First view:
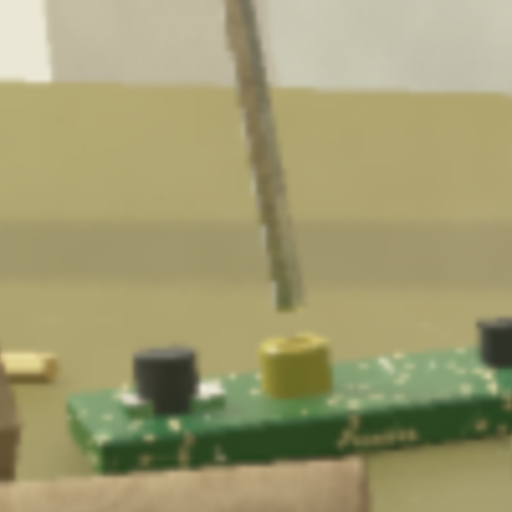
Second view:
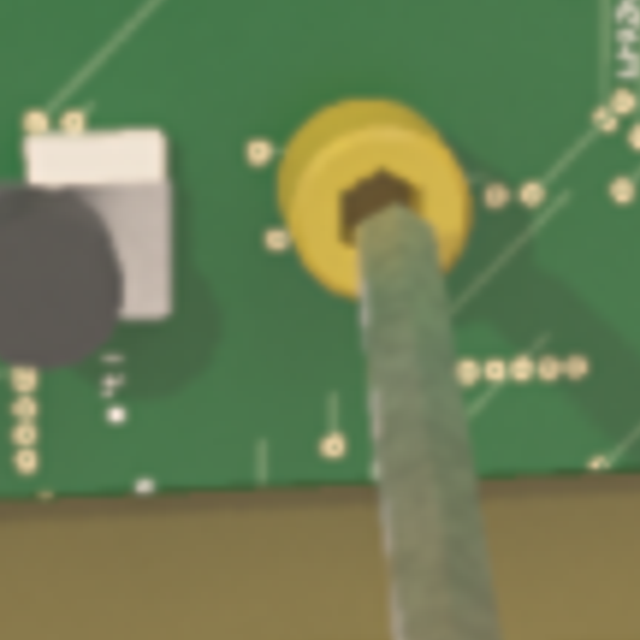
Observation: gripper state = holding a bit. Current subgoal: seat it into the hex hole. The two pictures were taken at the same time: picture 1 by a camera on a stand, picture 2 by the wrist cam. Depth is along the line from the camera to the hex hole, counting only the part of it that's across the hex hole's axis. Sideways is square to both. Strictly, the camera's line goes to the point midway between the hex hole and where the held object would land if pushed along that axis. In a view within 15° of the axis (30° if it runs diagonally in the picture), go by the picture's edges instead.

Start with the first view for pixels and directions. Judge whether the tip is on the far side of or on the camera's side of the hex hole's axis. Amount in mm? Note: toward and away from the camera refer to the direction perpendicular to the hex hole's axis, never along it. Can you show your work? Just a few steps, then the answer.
The first view: tip at (290, 307), hex hole at (293, 342)
The second view: tip at (395, 244), hex hole at (382, 217)
Let g be the gap along the axis, d the offset away from the first view's camera, and s the offset to the right in the first view
s ≈ 0.0 mm
In the first view it looks 3.9 mm out along the axis: 0.98 g + 0.18 d = 3.9
In the second view it looks 1.3 mm out along the axis: 0.3 g - 0.77 d + 0.57 s = 1.3
Solving: g = 4.0 mm, d = -0.1 mm
Answer: 0.1 mm to the camera's side

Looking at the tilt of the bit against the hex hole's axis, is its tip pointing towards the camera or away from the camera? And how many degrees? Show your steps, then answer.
If it were straight, the bit would be seen about 80° from end-on
It's seen about 74° from end-on
Its tail end leans 80 - 74 = 6° towards the camera, so its tip points away from the camera
Answer: 6° away
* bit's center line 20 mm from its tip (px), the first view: (260, 137)
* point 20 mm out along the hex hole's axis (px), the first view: (277, 168)
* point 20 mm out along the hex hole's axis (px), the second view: (453, 350)
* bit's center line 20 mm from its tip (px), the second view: (420, 429)
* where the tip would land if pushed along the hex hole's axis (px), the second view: (382, 219)
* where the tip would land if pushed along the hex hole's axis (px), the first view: (293, 342)
